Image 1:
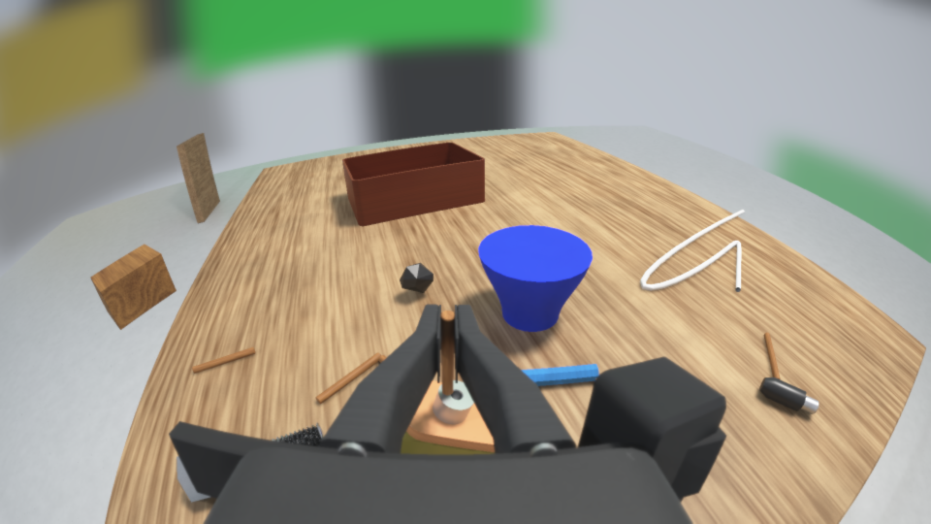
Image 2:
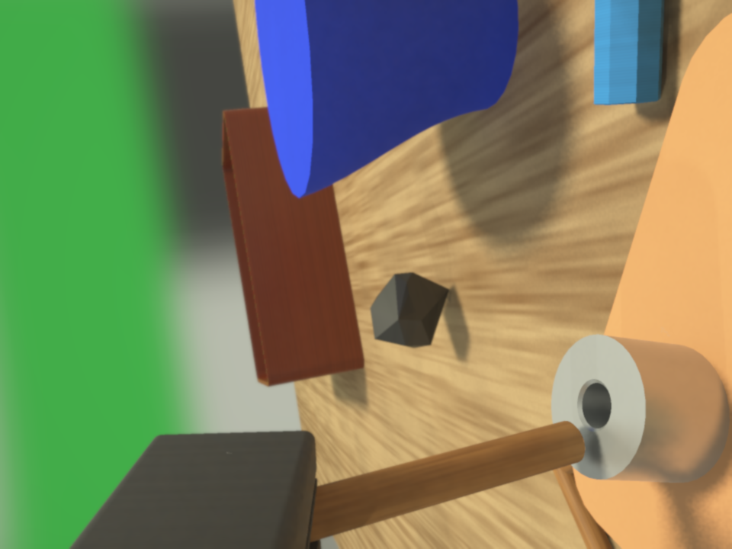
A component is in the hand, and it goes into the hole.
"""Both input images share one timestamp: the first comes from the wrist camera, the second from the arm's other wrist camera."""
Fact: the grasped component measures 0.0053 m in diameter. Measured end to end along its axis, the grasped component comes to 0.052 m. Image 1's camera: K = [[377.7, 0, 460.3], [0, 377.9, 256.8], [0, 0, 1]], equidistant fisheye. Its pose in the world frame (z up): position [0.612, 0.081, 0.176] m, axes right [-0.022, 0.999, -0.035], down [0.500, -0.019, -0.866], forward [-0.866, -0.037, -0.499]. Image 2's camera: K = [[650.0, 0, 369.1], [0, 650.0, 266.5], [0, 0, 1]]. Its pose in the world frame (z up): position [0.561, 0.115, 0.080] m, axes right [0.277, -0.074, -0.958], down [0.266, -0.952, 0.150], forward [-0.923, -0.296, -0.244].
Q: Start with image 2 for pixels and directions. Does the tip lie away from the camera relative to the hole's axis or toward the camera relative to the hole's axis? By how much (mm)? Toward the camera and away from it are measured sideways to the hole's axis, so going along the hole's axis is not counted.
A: away, 2 mm
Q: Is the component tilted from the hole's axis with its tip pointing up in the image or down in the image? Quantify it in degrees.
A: up, 15°
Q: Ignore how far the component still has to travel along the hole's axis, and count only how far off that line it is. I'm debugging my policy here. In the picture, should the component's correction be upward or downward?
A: Upward
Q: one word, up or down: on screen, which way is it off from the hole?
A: down
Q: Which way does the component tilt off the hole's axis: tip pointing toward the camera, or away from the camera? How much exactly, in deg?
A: away, 1°
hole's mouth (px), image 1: (456, 394)
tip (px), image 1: (447, 391)
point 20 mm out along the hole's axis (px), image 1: (468, 367)
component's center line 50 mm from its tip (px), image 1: (447, 318)
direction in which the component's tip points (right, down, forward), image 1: [-0.03, 0.79, 0.61]
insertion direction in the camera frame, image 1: [-0.26, 0.83, 0.49]
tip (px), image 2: (572, 441)
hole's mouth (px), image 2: (593, 405)
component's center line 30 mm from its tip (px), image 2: (353, 502)
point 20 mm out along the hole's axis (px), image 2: (452, 393)
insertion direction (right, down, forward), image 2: [0.94, 0.14, 0.32]
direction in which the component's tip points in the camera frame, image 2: [0.92, -0.12, 0.38]
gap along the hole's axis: 2 mm
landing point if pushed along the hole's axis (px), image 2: (585, 441)
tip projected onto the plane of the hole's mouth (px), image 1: (446, 393)
